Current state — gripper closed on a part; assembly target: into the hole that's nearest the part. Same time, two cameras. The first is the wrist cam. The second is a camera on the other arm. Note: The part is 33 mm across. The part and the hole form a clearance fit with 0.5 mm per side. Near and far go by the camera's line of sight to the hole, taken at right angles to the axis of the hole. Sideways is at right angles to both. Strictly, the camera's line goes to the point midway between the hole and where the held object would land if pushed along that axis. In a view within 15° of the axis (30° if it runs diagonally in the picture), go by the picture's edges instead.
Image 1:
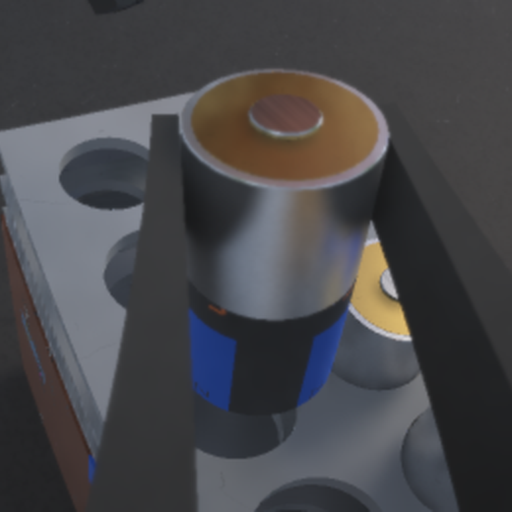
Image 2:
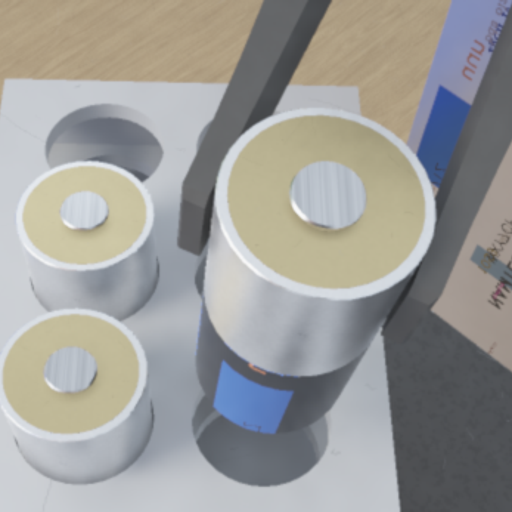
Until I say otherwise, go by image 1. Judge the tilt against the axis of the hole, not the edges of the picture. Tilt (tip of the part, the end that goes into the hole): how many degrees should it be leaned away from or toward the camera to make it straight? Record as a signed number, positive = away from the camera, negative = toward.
3°

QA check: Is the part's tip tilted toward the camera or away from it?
The tip is tilted 3° toward the camera.

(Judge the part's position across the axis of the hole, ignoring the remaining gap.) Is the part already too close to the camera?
Yes

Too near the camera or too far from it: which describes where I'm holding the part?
Too near the camera.

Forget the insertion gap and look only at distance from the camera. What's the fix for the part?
Move it away from the camera.

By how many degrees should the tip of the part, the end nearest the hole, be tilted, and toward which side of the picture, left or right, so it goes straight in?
7° to the left

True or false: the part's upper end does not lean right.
true

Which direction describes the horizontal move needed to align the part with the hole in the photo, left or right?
Left

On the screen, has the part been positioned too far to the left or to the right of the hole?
It has been positioned too far to the right.

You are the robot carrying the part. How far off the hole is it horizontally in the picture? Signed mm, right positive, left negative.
+1.3 mm
